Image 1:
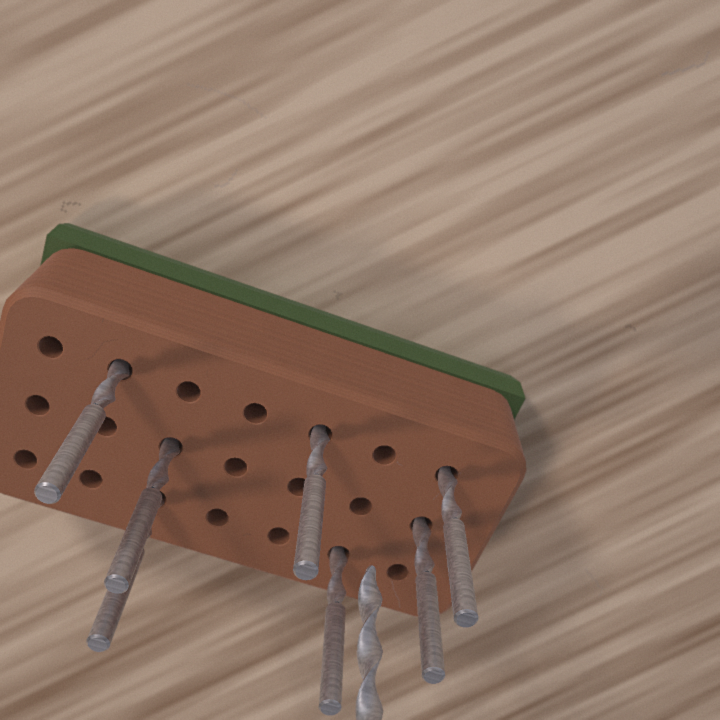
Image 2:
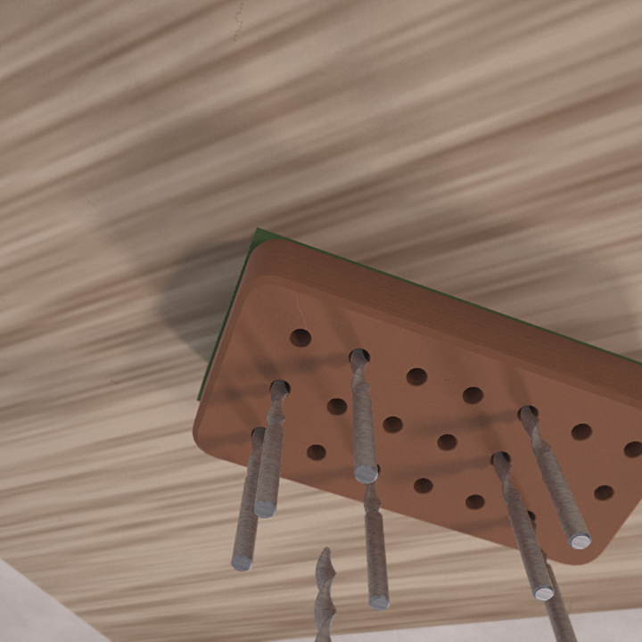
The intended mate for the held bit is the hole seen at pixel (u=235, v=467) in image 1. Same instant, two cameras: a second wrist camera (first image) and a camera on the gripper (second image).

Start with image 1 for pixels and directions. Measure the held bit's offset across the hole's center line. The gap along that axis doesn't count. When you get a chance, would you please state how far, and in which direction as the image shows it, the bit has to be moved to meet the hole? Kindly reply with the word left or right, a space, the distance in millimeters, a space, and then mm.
left 27.8 mm

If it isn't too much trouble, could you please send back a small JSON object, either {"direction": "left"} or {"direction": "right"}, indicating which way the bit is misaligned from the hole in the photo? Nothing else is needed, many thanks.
{"direction": "right"}

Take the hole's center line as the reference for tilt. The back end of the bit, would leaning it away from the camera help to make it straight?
No

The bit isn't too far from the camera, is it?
No, it isn't.

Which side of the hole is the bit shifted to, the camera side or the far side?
The camera side, 6.4 mm.

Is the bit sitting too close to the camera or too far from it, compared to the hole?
Too close
